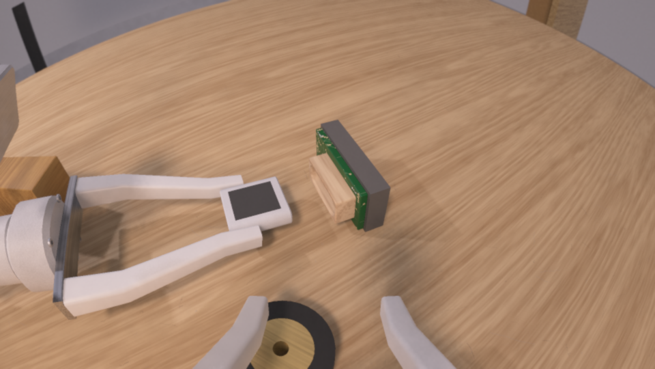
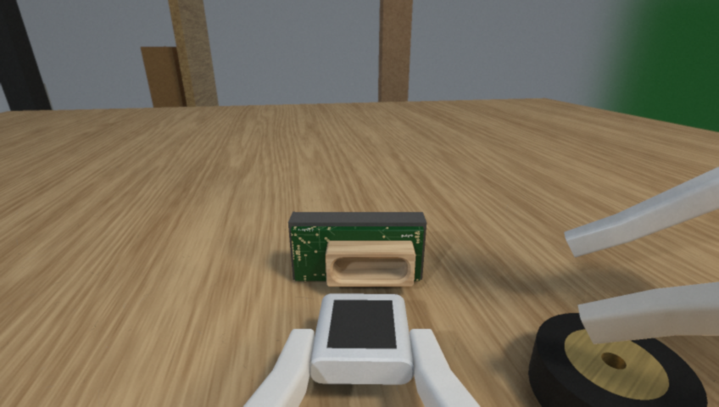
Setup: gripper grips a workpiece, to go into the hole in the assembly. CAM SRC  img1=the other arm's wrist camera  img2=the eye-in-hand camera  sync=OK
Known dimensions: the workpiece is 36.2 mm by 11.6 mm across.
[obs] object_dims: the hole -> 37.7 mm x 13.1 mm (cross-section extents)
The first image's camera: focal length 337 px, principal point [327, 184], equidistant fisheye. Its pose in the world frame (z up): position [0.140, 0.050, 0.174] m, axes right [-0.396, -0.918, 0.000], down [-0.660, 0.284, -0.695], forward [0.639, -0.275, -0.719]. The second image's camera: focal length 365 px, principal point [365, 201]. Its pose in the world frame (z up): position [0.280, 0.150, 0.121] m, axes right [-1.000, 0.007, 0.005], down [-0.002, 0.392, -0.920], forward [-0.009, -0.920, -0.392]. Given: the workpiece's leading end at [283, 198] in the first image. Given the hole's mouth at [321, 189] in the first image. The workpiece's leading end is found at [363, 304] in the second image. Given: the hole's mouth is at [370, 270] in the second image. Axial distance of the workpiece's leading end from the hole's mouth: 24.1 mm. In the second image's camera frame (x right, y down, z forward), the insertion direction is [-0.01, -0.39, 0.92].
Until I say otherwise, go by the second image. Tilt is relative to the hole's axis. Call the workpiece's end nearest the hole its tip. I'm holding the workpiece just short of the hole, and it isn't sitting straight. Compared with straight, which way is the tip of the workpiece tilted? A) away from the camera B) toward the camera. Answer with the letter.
A
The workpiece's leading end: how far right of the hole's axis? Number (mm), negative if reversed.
-3.7
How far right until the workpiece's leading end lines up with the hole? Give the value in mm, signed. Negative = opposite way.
+3.7
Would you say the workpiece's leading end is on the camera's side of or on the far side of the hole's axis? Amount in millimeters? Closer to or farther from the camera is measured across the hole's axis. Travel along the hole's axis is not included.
Far side, 1.2 mm
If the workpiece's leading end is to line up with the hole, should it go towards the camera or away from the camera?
Towards
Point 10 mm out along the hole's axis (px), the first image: [306, 194]
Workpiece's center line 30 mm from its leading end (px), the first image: [237, 210]
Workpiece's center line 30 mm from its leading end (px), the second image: [361, 355]
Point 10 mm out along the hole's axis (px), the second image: [370, 282]
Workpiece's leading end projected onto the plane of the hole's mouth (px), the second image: [363, 272]
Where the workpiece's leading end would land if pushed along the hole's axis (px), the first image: [319, 187]
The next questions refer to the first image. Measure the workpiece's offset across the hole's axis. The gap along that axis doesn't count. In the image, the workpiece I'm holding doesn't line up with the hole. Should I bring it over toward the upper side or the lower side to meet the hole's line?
lower
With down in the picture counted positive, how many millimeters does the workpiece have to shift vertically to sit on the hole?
1.9 mm
